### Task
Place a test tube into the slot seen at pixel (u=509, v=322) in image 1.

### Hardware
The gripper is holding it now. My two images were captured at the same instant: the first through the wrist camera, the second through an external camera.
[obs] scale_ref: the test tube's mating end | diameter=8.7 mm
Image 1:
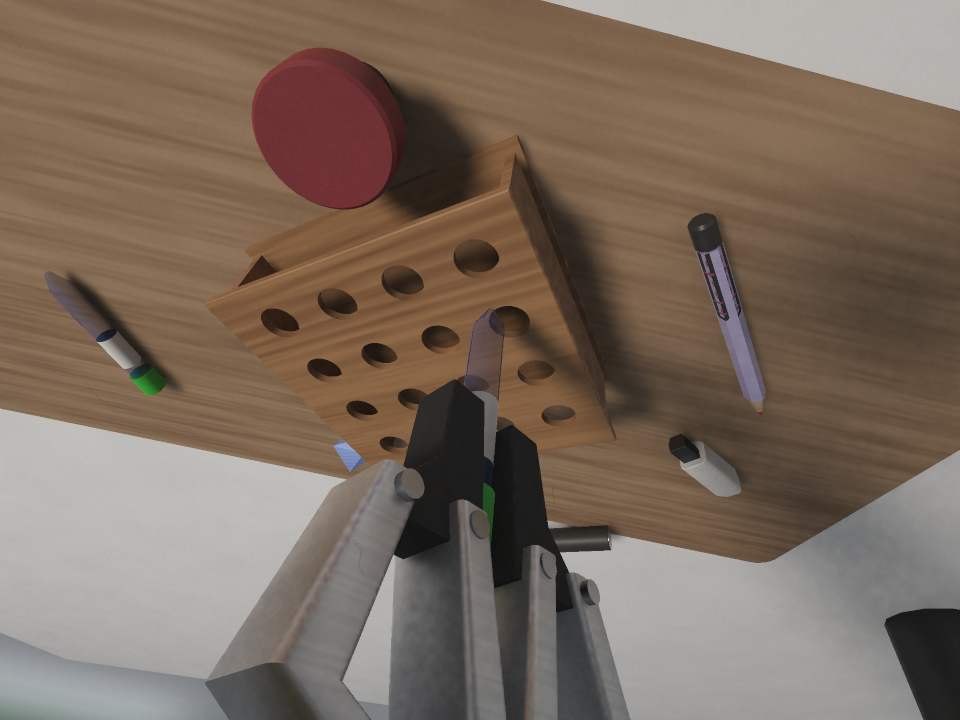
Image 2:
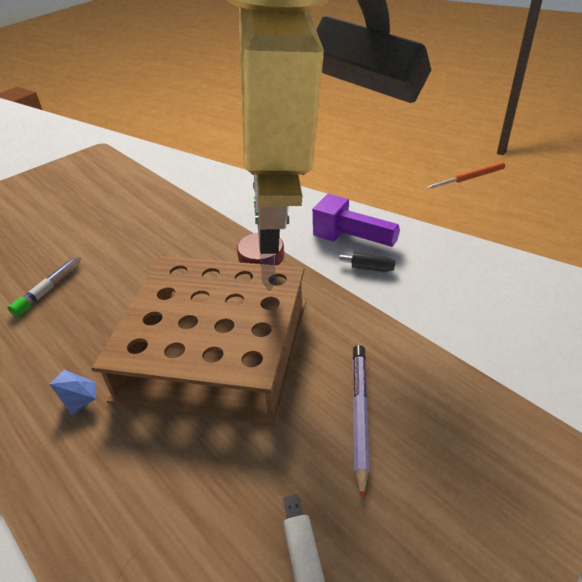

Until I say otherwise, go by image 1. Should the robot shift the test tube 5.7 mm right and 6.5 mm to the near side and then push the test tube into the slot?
No. That move goes the wrong way. Shift the test tube 5.7 mm right and 6.5 mm to the far side. Then guide it straight in.
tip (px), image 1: [490, 311]
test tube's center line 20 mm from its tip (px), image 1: [484, 361]
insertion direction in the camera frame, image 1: [0.12, -0.72, 0.69]
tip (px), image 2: [269, 289]
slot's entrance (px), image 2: [270, 303]
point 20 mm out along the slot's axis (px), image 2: [267, 279]
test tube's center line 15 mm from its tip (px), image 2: [268, 271]
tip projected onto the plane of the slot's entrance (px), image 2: [270, 294]
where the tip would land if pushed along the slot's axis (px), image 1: [492, 302]

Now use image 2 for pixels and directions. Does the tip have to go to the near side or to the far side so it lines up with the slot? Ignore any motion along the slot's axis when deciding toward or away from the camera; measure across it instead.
near side

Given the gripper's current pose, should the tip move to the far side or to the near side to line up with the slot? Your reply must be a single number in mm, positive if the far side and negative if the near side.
-8.6
